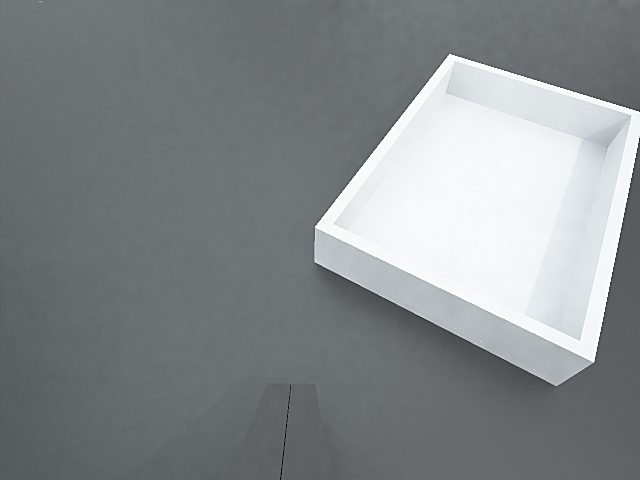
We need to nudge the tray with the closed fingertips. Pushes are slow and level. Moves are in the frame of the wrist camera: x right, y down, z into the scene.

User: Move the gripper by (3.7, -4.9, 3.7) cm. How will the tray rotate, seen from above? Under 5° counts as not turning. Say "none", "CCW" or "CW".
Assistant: CW
